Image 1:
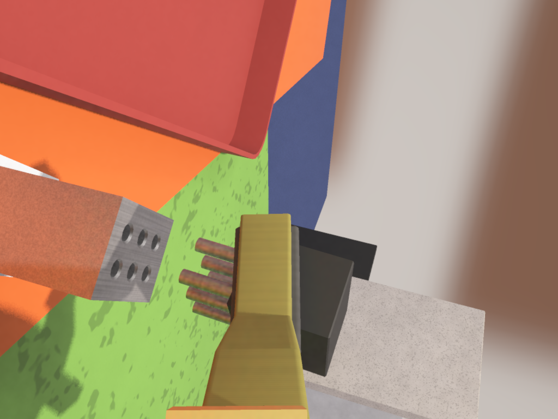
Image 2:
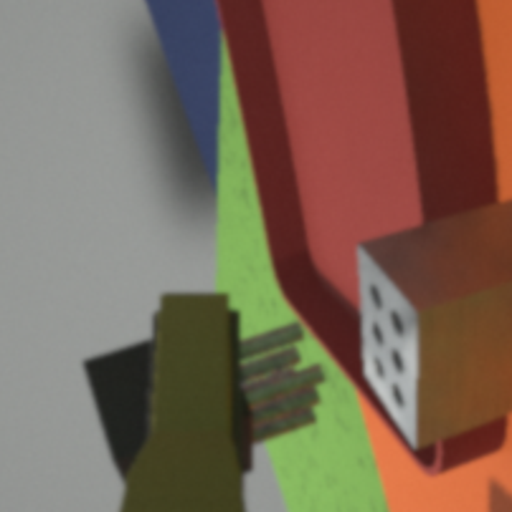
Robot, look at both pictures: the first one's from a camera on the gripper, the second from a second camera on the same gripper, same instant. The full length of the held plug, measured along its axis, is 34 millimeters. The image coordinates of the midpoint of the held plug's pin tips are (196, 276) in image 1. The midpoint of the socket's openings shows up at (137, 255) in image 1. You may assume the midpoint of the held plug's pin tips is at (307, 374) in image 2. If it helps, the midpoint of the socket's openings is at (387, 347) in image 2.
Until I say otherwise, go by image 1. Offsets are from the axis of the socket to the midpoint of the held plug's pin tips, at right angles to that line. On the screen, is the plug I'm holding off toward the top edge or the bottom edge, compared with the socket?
bottom
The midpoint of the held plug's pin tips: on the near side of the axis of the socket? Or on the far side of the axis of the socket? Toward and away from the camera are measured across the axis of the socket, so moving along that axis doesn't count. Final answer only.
Far side
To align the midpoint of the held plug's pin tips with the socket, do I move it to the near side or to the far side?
Near side
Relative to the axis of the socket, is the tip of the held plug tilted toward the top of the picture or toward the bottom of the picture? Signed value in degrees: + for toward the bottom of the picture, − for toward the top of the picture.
-2
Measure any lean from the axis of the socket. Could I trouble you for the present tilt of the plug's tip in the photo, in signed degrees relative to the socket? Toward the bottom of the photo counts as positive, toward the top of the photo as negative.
-2°
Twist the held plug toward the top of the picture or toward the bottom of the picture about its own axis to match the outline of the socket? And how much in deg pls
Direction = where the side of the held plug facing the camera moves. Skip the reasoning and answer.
Down, 23 deg
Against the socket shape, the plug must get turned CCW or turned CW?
CCW
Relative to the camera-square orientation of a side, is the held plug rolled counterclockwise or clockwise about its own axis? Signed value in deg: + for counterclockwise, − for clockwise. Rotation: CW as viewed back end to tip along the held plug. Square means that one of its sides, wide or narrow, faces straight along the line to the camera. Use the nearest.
-21
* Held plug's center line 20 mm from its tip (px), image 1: (279, 303)
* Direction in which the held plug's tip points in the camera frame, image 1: [-0.94, -0.26, 0.22]
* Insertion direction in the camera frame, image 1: [-0.95, -0.23, 0.20]
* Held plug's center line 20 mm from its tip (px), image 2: (191, 414)
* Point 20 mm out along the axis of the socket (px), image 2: (276, 382)
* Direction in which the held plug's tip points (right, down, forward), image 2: [0.94, -0.30, 0.15]
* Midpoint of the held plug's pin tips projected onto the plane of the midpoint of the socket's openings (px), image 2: (390, 347)
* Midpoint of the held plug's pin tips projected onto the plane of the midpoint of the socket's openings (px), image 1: (137, 260)
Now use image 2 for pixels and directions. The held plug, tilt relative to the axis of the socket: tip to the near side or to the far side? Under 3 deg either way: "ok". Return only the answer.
ok
